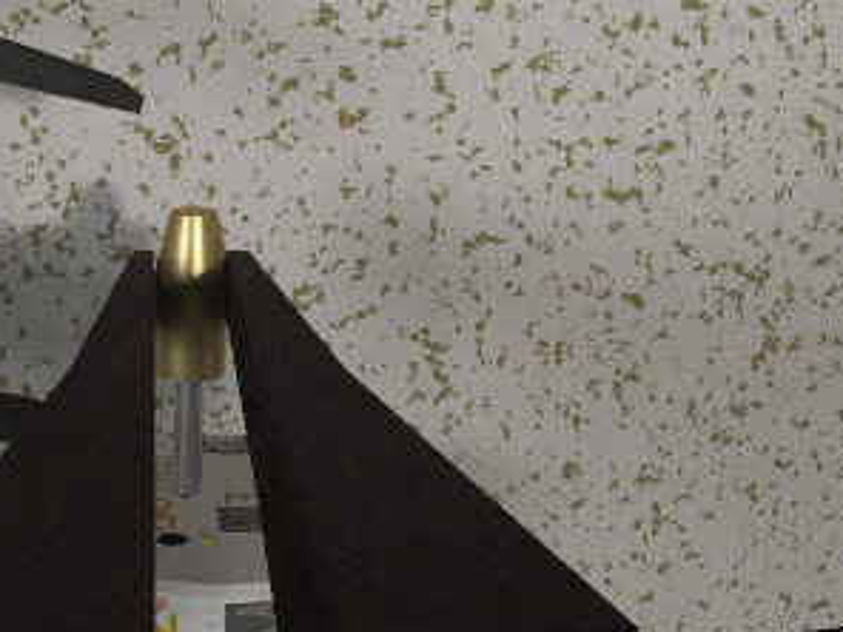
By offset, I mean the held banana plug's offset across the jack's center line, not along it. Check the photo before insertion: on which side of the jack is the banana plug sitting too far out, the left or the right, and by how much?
The right, 1.9 mm
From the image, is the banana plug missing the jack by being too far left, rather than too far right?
No
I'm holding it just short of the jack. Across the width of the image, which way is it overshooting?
To the right.
